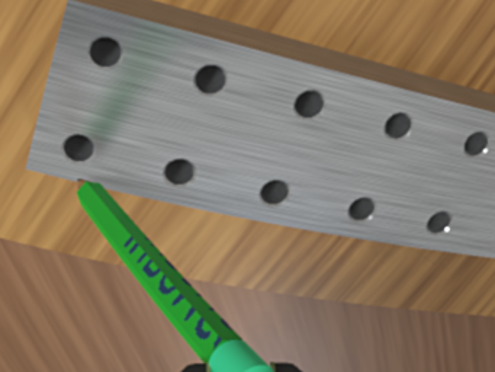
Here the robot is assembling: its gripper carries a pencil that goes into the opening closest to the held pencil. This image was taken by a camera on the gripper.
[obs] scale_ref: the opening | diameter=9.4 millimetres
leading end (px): [78, 179]

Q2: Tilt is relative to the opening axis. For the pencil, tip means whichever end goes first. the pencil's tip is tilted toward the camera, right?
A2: no

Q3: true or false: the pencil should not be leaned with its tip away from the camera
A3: true

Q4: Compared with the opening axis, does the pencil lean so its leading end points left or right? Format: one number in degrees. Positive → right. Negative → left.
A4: -17

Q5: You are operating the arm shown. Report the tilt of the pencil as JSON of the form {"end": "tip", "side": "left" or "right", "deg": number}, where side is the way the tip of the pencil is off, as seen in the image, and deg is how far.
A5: {"end": "tip", "side": "left", "deg": 17}

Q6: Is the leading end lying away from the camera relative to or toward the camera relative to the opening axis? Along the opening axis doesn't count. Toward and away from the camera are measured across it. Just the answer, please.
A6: away

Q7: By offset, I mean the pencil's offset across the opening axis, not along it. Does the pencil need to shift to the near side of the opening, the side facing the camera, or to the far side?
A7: near
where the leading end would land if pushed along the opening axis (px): [79, 172]
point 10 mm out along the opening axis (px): [77, 164]

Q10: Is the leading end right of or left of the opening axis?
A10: right

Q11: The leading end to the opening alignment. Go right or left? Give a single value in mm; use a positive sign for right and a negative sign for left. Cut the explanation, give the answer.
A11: -1.0
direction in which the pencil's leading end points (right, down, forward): [-0.45, -0.13, 0.89]
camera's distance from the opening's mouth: 21.8 cm
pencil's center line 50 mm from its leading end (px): [133, 247]
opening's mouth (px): [78, 149]
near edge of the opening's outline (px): [80, 135]
